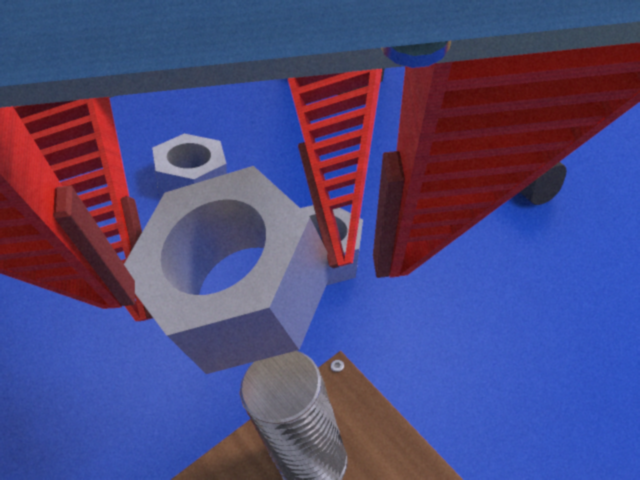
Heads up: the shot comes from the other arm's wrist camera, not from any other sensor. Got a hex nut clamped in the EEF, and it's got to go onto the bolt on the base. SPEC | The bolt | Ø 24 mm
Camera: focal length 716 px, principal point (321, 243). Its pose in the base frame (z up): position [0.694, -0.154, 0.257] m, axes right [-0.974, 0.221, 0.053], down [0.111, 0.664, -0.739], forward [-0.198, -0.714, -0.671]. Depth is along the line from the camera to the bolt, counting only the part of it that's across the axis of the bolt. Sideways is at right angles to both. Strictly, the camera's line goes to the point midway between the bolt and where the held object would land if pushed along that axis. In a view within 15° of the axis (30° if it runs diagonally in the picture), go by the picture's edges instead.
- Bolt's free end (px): (279, 383)
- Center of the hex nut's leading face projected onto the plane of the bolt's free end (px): (280, 373)
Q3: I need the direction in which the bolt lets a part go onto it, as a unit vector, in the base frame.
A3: [-0.24, -0.11, -0.97]
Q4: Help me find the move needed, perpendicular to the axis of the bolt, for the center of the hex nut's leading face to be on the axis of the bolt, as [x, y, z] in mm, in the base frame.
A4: [0.7, 3.2, -0.5]
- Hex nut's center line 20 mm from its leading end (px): (213, 246)
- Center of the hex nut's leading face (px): (246, 291)
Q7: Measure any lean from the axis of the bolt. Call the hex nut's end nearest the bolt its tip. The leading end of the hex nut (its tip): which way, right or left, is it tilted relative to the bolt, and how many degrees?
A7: Right, 8°
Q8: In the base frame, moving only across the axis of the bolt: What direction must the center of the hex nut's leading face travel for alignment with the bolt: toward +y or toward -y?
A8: +y
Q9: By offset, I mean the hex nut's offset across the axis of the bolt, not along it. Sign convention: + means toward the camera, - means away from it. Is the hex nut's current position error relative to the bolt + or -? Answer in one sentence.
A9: The error is -.
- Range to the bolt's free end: 20.6 cm
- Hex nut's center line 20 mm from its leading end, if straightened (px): (224, 239)
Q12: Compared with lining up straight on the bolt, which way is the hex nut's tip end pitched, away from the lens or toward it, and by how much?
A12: Away from the lens, 2°
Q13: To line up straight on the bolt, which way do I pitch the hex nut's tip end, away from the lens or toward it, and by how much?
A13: Toward the lens, 2°
